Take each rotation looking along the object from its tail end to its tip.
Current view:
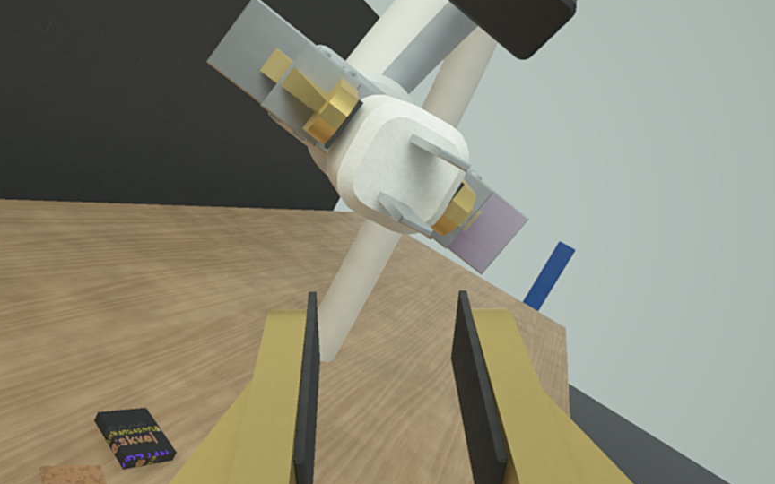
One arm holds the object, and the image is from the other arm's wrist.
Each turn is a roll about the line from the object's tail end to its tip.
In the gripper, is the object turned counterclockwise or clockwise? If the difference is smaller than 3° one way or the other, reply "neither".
clockwise
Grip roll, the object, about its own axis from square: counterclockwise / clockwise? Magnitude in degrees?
10° clockwise
